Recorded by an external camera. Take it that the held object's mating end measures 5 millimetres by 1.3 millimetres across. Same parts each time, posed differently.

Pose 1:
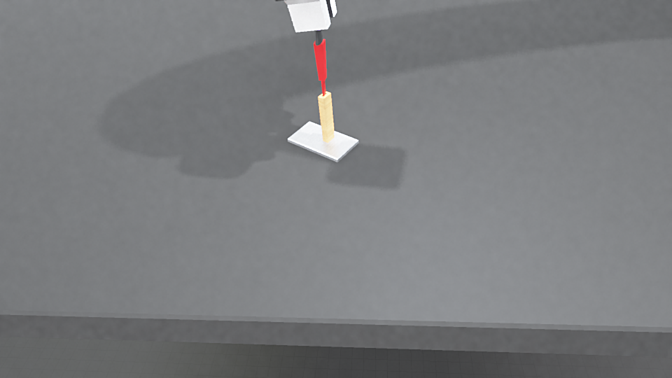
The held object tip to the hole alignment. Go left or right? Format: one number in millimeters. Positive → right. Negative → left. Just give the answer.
0.0

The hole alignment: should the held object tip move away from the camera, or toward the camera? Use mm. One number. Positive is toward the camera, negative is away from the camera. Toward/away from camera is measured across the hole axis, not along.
0.0
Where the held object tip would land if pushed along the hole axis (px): [324, 94]
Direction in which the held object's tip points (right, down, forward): [0.07, 0.73, 0.68]

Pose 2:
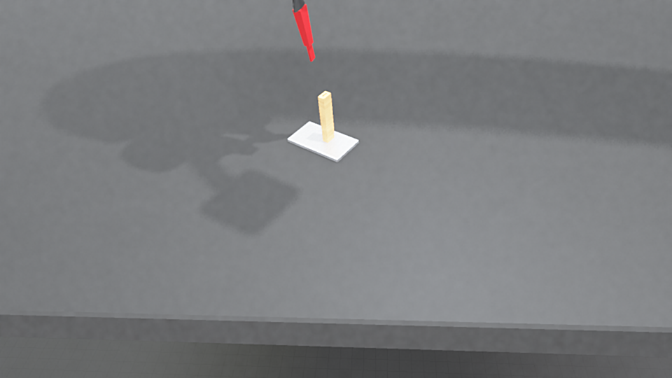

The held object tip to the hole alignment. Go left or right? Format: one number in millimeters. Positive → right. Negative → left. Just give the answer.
5.9

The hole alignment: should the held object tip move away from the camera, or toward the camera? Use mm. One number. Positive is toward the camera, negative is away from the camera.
5.2
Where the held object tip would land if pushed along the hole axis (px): [316, 91]
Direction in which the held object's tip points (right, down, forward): [0.17, 0.60, 0.78]

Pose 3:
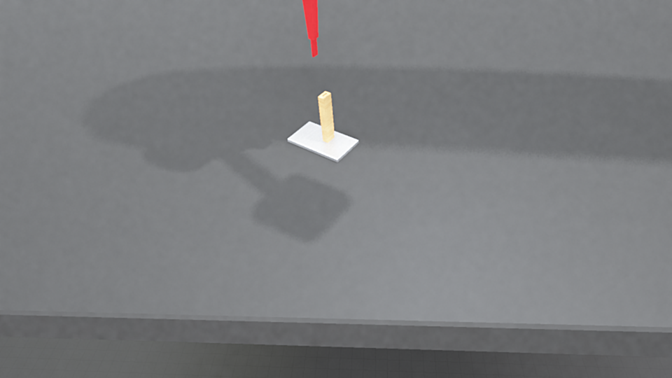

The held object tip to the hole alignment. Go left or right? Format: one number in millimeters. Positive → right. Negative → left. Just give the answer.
3.9

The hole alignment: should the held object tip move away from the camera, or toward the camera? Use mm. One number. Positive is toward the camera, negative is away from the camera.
-0.3
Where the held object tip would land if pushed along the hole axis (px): [319, 95]
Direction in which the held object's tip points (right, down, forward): [0.05, 0.73, 0.69]

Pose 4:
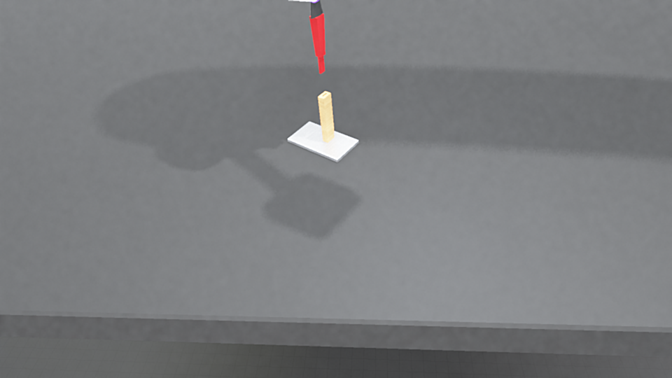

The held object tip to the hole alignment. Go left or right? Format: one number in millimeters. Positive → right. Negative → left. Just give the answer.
0.0

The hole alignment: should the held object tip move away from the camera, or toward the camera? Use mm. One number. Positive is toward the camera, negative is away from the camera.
0.0
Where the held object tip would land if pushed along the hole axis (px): [324, 94]
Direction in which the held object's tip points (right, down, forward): [0.07, 0.73, 0.68]

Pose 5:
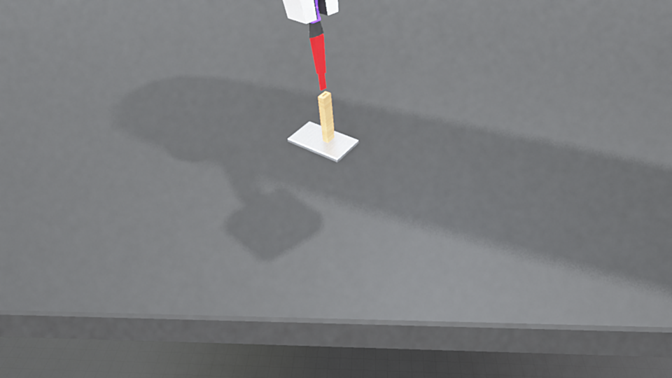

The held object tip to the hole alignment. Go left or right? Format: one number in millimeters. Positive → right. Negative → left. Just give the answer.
0.4

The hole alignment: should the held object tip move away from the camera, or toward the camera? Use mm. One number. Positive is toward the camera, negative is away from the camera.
1.4
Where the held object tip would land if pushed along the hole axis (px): [323, 93]
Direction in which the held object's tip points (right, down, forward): [0.09, 0.74, 0.66]

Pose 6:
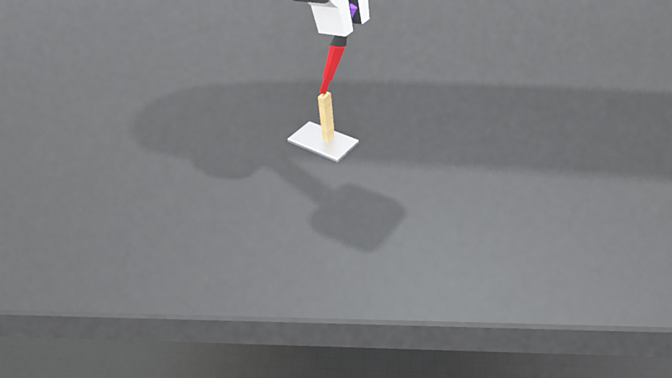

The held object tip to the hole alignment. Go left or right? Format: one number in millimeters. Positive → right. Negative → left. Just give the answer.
1.1

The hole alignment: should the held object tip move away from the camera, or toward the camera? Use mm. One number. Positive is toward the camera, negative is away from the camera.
-1.6
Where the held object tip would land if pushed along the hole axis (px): [323, 95]
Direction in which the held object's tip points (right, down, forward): [-0.27, 0.64, 0.72]

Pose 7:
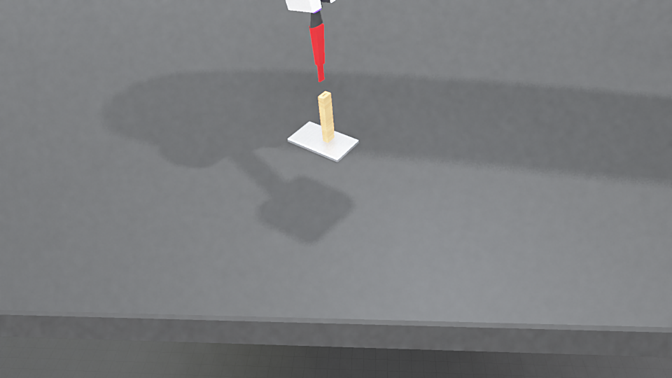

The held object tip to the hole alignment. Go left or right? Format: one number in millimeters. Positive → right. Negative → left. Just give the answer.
1.1

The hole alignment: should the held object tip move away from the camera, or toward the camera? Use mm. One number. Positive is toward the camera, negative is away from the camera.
0.9
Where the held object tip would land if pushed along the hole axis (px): [322, 94]
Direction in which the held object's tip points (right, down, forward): [0.06, 0.74, 0.67]

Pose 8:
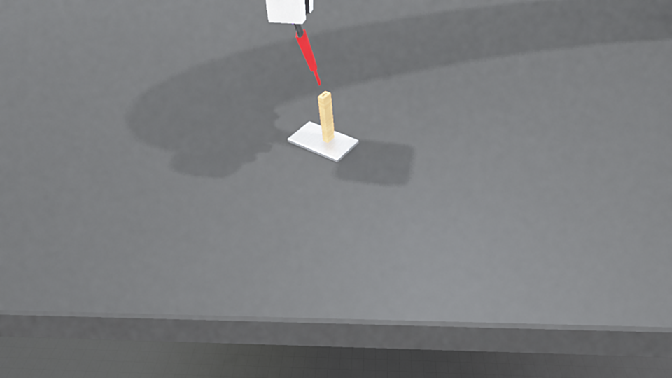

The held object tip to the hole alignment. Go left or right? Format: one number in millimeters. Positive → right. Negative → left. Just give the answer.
2.6

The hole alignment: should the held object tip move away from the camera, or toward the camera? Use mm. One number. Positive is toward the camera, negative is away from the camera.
2.2
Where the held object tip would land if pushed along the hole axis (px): [320, 93]
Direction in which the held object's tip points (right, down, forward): [0.29, 0.66, 0.70]
